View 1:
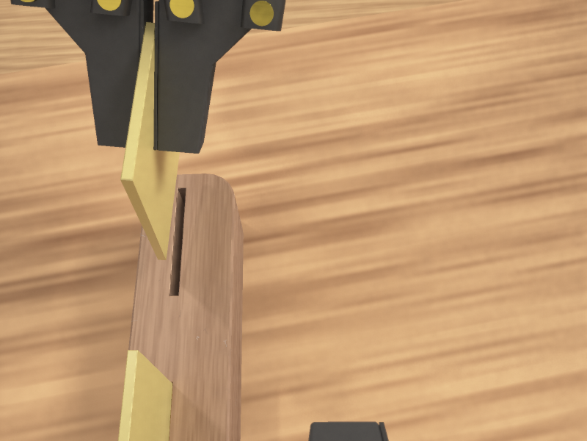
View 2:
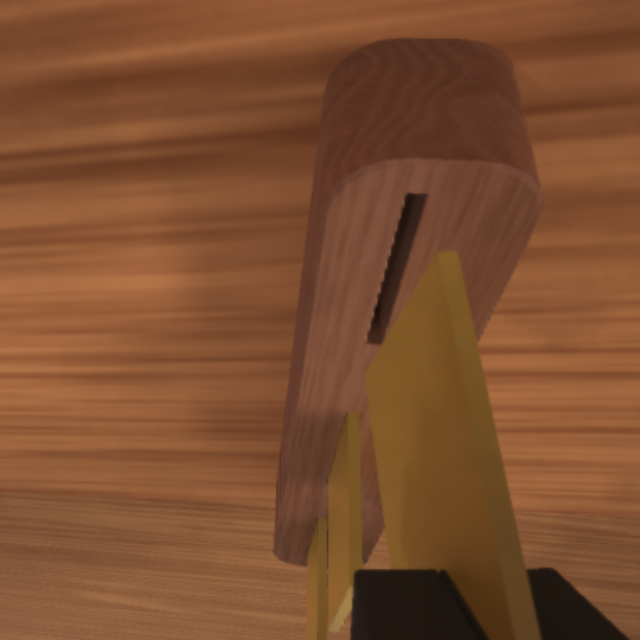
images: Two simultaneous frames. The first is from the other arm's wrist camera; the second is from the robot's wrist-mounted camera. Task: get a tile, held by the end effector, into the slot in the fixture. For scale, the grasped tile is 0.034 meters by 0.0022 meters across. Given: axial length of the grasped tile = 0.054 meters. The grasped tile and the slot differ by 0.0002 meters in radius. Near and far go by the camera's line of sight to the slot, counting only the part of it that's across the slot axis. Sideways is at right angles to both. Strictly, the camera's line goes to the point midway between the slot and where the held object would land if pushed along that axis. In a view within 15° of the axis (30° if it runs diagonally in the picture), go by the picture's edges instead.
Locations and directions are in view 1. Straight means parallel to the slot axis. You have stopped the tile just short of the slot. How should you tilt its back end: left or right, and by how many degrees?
Left, 3°
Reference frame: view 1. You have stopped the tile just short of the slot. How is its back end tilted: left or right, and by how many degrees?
Right, 3°
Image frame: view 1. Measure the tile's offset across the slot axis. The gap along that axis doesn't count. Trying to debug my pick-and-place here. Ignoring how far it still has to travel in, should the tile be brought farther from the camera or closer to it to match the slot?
Closer
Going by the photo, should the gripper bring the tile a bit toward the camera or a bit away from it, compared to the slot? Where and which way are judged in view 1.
A bit toward the camera, 5.7 mm.
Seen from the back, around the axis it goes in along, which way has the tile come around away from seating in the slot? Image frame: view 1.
Clockwise
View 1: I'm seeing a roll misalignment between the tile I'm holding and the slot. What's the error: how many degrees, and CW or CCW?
4° CW
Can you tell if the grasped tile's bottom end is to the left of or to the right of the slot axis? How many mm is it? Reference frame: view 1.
2.4 mm right
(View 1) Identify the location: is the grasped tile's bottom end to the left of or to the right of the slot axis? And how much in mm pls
2.4 mm right
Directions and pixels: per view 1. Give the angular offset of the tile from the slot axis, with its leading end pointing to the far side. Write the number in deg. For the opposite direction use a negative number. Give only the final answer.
10
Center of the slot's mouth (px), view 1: (178, 239)
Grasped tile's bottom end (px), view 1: (169, 200)
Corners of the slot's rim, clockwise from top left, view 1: (177, 188), (185, 187), (178, 295), (169, 295)
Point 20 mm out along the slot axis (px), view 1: (161, 205)
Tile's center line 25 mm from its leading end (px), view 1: (158, 162)
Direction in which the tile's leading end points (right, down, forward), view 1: [-0.09, 0.33, 0.94]
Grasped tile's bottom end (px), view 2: (403, 321)
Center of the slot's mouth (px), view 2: (392, 280)
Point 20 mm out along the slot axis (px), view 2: (399, 401)
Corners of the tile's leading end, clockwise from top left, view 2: (437, 249), (457, 249), (378, 373), (364, 373)
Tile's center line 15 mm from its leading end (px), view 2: (421, 434)
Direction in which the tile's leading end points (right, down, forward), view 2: [-0.01, -0.89, 0.45]
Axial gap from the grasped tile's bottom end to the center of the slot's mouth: 11.7 mm
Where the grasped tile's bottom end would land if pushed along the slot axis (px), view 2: (398, 252)
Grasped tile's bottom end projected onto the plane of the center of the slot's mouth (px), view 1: (178, 220)
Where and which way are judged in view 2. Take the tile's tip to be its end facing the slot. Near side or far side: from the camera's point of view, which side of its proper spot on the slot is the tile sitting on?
Near side
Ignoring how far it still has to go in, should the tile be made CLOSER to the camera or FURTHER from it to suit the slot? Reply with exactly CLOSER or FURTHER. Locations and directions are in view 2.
FURTHER
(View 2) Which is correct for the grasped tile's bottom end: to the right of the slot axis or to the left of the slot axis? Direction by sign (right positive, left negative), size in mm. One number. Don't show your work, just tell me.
1.1
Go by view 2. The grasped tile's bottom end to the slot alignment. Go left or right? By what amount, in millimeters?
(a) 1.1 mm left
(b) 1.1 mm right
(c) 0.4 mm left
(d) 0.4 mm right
a
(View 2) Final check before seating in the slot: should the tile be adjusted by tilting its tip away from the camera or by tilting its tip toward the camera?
It should be adjusted by tilting its tip 10° away from the camera.
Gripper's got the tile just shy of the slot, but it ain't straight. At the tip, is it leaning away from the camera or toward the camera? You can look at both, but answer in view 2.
Toward
